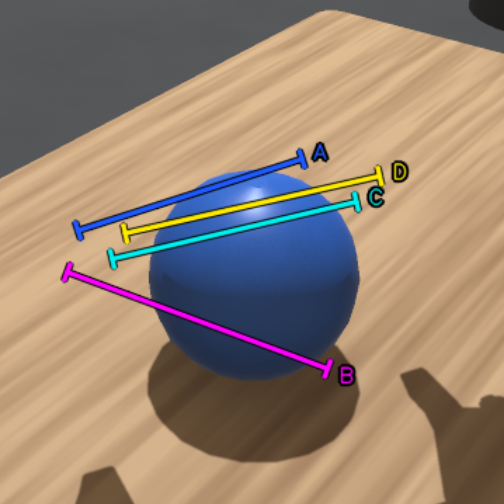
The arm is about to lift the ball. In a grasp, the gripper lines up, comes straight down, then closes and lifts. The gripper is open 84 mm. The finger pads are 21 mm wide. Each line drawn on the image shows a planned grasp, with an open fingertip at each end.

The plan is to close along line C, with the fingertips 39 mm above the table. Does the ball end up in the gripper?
Yes
